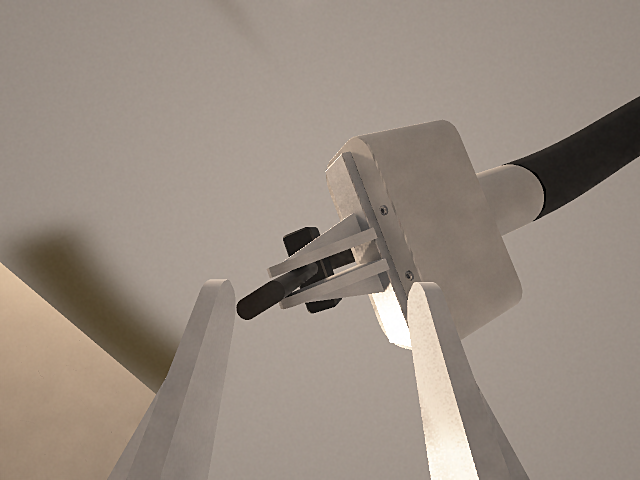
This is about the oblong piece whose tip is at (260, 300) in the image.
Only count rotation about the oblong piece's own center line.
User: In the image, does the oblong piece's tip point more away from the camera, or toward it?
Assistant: toward
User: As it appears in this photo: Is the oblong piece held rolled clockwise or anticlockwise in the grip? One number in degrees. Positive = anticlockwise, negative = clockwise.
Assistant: 12
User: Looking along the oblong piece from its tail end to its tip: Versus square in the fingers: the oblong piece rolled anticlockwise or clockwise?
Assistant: clockwise
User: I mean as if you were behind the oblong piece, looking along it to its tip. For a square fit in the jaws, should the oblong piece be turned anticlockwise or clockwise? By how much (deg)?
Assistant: 12° anticlockwise
